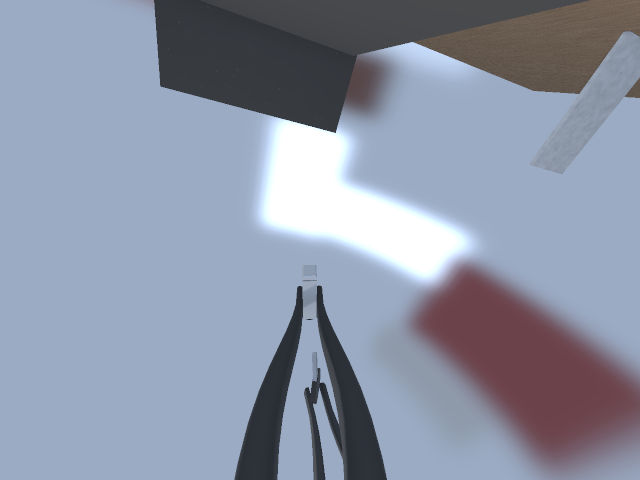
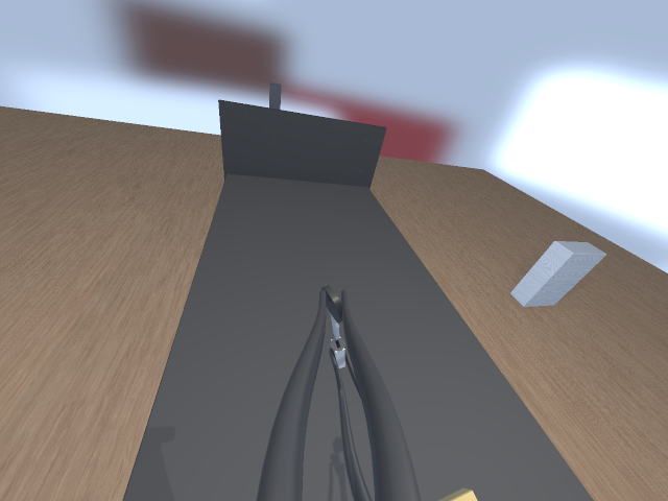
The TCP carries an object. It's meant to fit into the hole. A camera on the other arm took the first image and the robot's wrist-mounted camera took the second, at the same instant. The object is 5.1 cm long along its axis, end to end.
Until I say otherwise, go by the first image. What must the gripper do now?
Tilt the object's rear end 2.0° left, pivoting on its tip. Twist it 11.6° clockwise, as seen from its rear end. Move the object 3 mm left and 9 mm farther from the camera. Then slide it straight in.
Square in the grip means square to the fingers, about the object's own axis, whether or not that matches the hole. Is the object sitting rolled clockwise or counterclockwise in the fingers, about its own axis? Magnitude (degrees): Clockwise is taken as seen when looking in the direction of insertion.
Hard to tell from this view: somewhere between 16.0° counterclockwise and 48.0° counterclockwise. I'd look again from closer, or from another side.
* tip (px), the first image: (314, 353)
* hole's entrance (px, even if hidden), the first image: (309, 312)
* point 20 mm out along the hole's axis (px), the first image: (309, 332)
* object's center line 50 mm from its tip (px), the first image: (316, 392)
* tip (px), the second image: (337, 337)
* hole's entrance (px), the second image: (337, 344)
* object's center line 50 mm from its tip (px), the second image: (331, 293)
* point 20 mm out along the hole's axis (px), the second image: (337, 331)
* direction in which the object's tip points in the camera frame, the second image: [0.08, 0.74, 0.67]
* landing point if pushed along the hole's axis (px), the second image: (338, 355)
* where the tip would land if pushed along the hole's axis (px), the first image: (314, 324)
